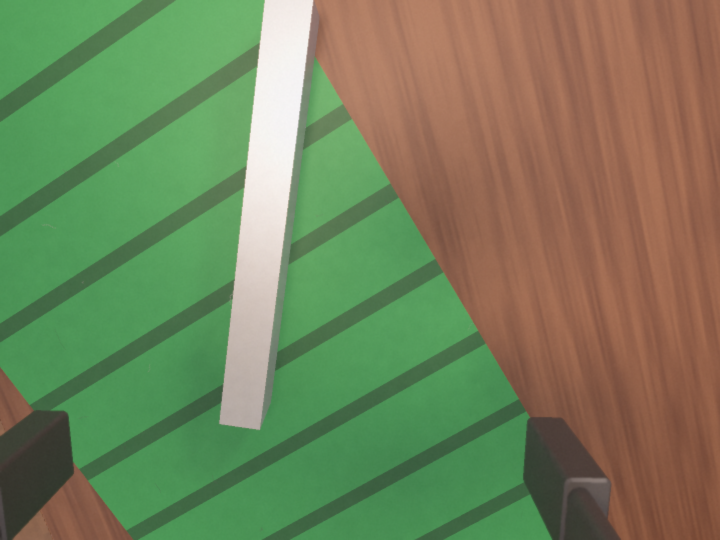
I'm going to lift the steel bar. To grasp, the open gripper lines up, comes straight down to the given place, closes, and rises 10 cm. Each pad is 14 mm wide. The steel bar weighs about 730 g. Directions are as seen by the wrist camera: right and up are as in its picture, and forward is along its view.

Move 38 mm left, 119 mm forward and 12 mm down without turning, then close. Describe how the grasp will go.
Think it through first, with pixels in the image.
Open fingertips: (124, 386) and (359, 389)
Their height above the table: 24 mm
Way in: clear.
The fingers overlap it by 5 mm from their tips.
Width at the pads: 19 mm
Once gripped, the pads press on it about 10° from head-on.
Weight: about 730 g
Center of mass: (268, 223), 74 mm horizontally from the middle of where it's gripped
That's more twist than the pads can resist.
Answer: It swings in the fingers, since they grip too far from its center of mass.

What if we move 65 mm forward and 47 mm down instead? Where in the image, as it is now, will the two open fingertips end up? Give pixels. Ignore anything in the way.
(167, 521) and (469, 525)

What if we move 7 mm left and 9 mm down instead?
(40, 483) and (492, 489)
